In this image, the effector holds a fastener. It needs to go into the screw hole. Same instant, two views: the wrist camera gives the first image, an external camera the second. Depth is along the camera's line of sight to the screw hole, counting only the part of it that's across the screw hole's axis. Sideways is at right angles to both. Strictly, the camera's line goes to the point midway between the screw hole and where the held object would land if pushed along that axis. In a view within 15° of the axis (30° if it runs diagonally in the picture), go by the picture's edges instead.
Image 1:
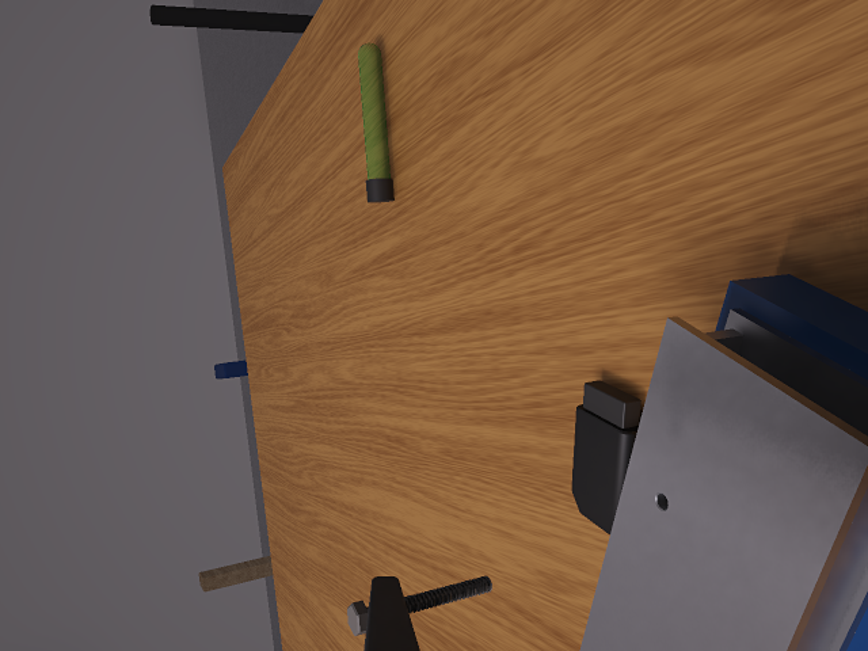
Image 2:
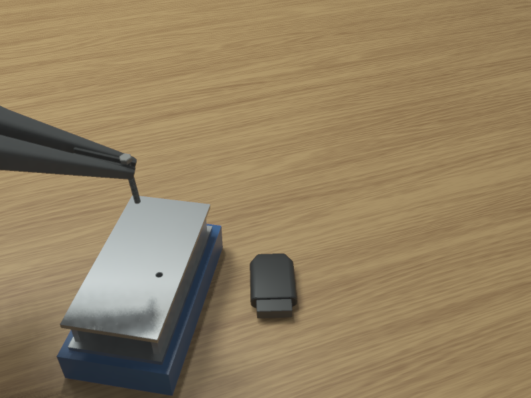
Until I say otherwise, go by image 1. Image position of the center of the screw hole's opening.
(661, 501)

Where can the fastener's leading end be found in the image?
(488, 583)

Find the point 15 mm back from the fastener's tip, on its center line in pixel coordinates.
(413, 603)

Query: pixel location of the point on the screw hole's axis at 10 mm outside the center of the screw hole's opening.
(623, 511)

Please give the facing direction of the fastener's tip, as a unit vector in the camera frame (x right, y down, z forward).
[0.88, -0.07, 0.47]

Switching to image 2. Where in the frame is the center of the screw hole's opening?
(159, 274)

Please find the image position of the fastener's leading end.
(137, 202)

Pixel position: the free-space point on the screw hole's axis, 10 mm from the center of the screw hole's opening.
(156, 260)

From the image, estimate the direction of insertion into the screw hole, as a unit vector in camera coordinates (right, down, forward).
[0.00, 0.77, 0.64]

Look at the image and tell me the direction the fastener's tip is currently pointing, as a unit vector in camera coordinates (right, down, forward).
[0.05, 0.73, 0.69]

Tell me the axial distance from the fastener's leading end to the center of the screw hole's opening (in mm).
43.8

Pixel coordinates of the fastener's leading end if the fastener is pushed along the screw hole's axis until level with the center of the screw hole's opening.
(150, 269)

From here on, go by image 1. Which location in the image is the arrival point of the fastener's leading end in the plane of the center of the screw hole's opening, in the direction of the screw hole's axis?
(676, 529)

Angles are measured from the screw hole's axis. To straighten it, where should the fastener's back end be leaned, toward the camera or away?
It should be leaned away from the camera.

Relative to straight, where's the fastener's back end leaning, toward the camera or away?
It's leaning toward the camera.

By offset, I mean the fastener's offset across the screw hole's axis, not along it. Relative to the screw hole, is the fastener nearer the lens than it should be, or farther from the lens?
Nearer

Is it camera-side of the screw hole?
Yes.

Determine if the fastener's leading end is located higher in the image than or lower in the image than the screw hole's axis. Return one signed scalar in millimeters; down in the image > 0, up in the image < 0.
6.0

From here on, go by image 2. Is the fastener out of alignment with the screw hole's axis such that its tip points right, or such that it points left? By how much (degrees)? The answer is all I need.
3° right

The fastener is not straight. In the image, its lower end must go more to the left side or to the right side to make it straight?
left
